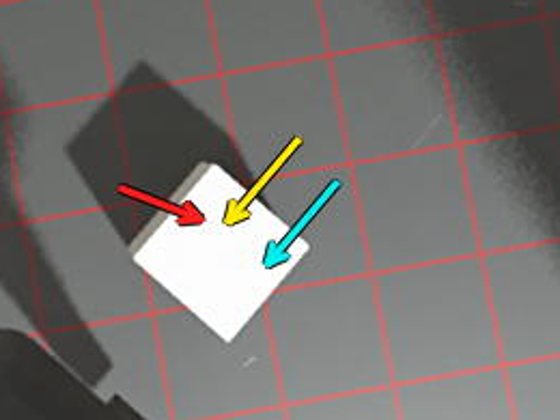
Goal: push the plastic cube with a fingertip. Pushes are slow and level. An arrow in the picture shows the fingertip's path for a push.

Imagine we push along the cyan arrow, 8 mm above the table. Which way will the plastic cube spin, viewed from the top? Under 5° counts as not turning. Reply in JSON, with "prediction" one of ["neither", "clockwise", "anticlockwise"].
{"prediction": "clockwise"}
